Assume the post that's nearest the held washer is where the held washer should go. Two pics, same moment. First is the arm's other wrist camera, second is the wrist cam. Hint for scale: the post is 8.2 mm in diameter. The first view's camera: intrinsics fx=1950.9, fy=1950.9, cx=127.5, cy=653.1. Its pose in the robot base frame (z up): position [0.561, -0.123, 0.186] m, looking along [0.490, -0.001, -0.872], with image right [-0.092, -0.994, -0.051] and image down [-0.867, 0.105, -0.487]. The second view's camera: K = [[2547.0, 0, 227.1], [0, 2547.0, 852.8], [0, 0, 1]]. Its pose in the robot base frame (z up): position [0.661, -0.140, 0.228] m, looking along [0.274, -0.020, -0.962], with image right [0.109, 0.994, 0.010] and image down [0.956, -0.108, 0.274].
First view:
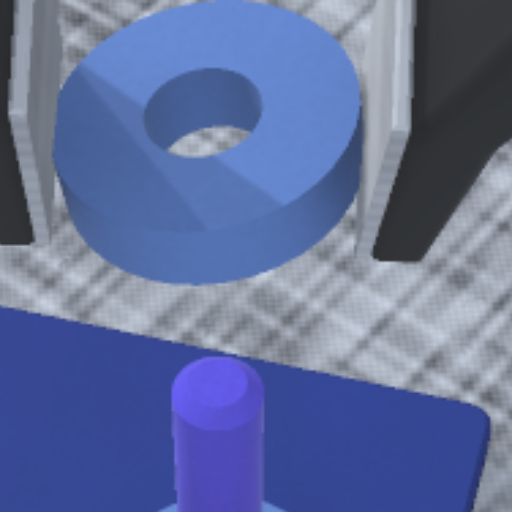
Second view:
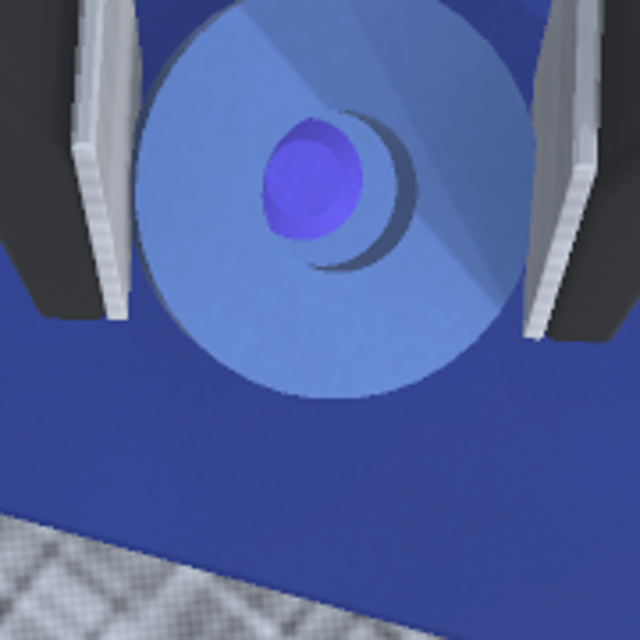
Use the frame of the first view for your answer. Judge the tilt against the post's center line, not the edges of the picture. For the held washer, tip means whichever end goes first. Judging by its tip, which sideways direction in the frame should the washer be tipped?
Left

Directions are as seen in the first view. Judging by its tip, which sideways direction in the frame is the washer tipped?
Right

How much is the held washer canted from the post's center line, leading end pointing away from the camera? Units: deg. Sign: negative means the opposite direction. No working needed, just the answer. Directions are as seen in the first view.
-1

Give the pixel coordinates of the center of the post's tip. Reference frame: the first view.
(217, 382)

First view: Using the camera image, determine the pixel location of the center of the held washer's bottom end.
(213, 169)

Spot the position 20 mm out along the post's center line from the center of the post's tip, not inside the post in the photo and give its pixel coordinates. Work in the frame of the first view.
(214, 229)

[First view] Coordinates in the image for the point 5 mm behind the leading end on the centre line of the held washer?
(204, 122)

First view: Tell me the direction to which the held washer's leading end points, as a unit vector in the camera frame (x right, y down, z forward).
[0.17, 0.49, 0.85]

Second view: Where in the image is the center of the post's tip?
(303, 179)

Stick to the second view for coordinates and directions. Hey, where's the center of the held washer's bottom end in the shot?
(321, 188)

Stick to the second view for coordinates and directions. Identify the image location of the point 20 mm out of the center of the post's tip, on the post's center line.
(316, 186)

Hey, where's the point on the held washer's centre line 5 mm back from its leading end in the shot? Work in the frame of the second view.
(336, 191)

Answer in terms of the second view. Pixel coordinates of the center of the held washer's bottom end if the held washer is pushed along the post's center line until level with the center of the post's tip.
(304, 179)

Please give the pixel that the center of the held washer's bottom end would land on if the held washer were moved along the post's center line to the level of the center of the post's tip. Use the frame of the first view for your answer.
(217, 383)
